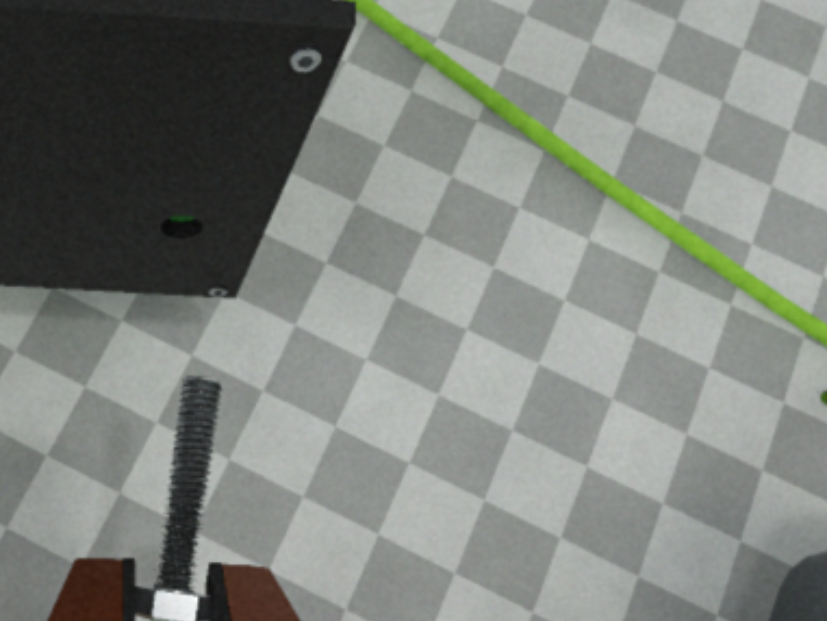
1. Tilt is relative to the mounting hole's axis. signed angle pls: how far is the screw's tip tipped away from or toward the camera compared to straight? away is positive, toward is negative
-6.7°
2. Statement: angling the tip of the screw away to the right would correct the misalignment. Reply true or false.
false
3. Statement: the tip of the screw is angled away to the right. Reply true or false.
true
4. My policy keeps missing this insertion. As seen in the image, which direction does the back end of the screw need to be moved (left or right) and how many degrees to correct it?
Right, 6.6 degrees
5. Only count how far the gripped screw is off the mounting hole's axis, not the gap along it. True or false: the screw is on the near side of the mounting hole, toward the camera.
True
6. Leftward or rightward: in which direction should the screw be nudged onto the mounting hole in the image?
Leftward
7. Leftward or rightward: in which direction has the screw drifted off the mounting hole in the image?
Rightward
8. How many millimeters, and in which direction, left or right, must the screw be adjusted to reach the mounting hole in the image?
4.8 mm, left
